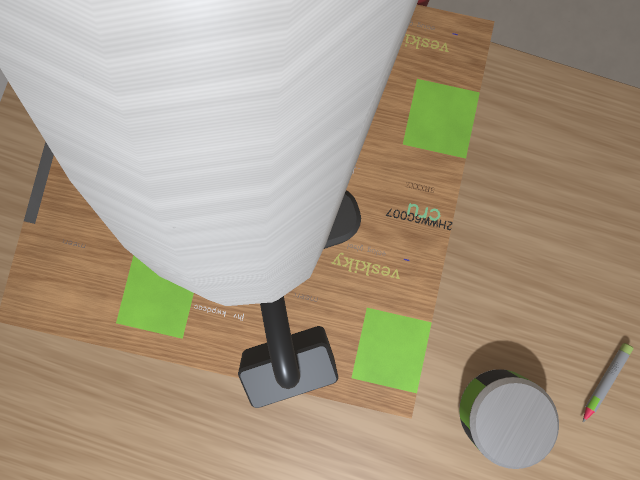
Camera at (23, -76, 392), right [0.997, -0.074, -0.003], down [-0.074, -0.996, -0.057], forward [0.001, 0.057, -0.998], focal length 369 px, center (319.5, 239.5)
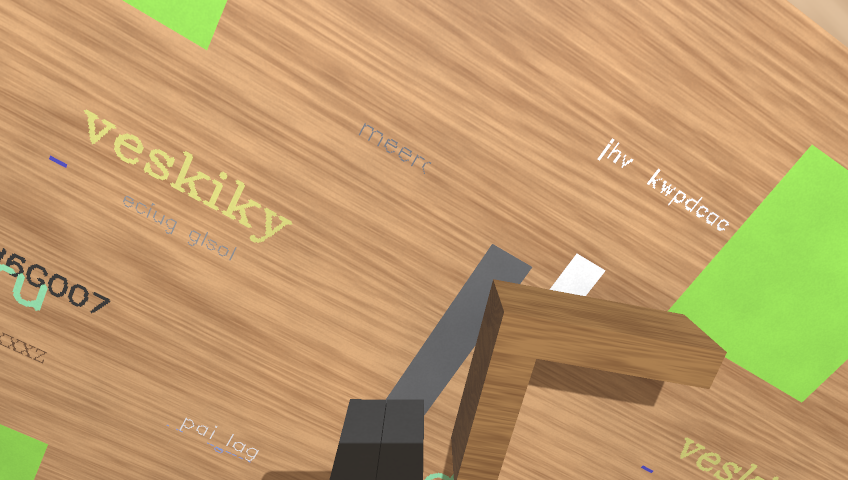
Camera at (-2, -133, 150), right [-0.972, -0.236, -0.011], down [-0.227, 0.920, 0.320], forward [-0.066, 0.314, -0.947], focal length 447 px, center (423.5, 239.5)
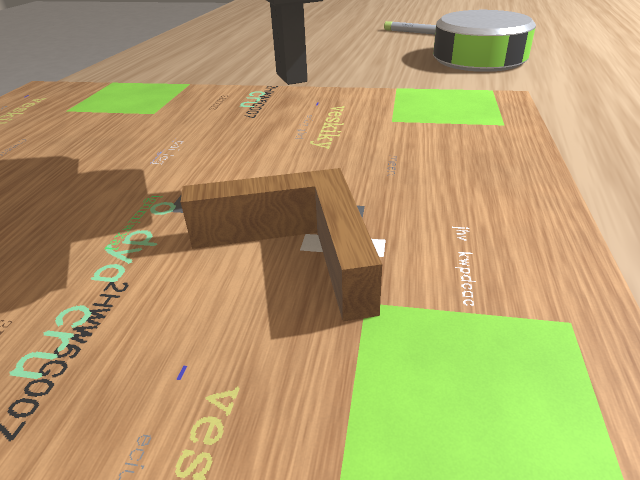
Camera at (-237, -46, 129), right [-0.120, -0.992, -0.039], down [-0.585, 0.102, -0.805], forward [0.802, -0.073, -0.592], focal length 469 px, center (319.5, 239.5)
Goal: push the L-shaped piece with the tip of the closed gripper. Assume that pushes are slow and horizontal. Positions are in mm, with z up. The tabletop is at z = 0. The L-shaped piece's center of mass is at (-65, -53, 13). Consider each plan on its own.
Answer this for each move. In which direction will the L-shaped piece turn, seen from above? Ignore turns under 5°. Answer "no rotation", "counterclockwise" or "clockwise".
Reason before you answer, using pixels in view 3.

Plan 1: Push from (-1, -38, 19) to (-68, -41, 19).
Center of mass: (299, 223)
Path: (261, 150) to (271, 216)
Looking along the push, its line passes 12 mm right of the center of mass.
Pushing on the right turns it counterclockwise.
Answer: counterclockwise

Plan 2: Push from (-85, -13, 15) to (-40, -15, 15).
Center of mass: (299, 223)
Path: (203, 255) to (215, 197)
Looking along the push, its line passes 39 mm left of the center of mass.
Pushing on the left turns it clockwise.
Answer: clockwise

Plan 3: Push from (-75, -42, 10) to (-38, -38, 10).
Center of mass: (299, 223)
Path: (275, 243) to (264, 200)
Looking along the push, its line passes 12 mm left of the center of mass.
Pushing on the left turns it clockwise.
Answer: clockwise

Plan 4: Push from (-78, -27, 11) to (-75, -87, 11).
Center of mass: (299, 223)
Path: (238, 249) to (379, 231)
Looking along the push, its line passes 11 mm right of the center of mass.
Pushing on the right turns it counterclockwise.
Answer: counterclockwise

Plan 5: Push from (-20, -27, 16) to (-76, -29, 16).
Center of mass: (299, 223)
Path: (239, 173) to (243, 236)
Looking along the push, its line passes 24 mm right of the center of mass.
Pushing on the right turns it counterclockwise.
Answer: counterclockwise
